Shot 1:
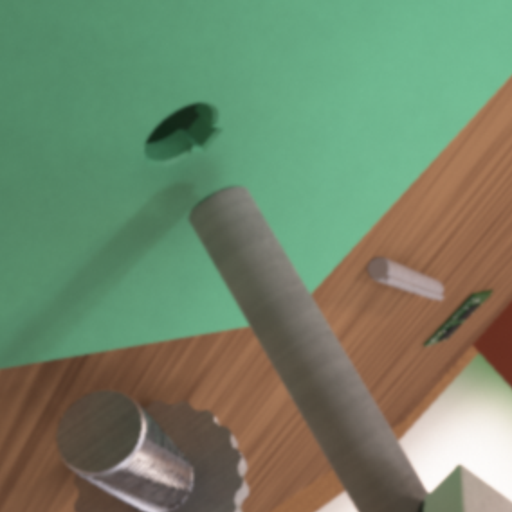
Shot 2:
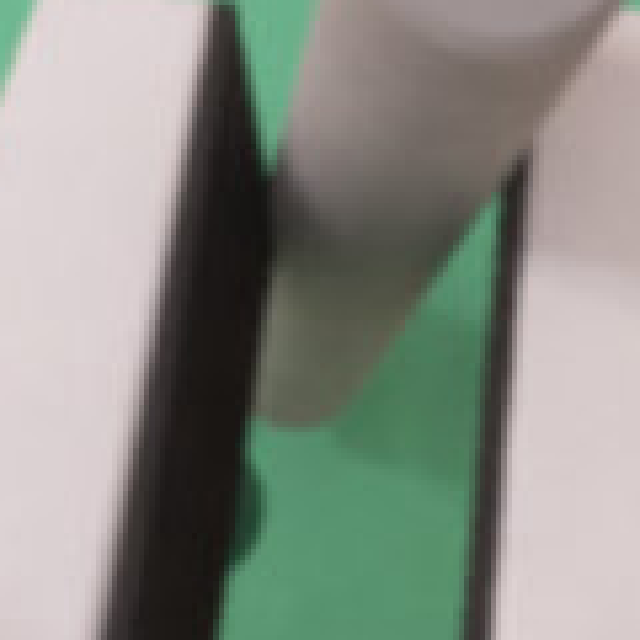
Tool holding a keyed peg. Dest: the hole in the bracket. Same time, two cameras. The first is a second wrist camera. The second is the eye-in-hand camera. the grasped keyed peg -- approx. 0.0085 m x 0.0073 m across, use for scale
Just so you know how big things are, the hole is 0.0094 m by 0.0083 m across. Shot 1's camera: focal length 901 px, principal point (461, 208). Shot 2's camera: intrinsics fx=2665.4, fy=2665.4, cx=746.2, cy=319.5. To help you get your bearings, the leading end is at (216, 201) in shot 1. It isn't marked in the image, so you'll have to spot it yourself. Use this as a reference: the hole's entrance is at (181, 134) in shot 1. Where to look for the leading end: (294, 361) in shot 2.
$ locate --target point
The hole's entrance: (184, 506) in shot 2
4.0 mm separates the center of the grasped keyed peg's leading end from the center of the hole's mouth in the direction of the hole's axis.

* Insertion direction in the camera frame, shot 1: [-0.67, -0.70, 0.25]
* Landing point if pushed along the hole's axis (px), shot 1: (195, 176)
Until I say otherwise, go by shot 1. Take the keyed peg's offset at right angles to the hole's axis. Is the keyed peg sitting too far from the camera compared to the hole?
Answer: Yes
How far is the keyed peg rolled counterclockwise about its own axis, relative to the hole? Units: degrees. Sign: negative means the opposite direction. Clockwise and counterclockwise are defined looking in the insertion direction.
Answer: 3.7
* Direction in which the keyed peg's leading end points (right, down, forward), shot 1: [-0.53, -0.83, 0.18]
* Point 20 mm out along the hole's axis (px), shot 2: (105, 470)
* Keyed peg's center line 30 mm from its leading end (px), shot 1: (353, 434)
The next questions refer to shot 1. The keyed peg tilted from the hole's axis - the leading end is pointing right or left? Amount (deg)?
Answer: Right, 9.7 deg
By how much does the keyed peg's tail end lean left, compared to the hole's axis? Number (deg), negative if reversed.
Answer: 9.7
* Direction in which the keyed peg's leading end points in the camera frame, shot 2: [-0.23, 0.16, 0.96]
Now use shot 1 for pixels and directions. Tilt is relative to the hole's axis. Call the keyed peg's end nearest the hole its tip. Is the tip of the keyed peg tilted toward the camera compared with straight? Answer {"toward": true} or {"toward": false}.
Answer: {"toward": true}
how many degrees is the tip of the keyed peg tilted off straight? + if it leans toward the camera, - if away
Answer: +6.0°
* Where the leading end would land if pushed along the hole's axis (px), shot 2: (305, 371)
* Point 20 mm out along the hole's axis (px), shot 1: (302, 273)
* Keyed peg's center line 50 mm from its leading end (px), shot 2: (392, 148)
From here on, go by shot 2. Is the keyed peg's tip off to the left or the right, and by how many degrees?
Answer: The left, 11.4°
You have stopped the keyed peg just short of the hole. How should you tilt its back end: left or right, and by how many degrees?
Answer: Left, 11.4°
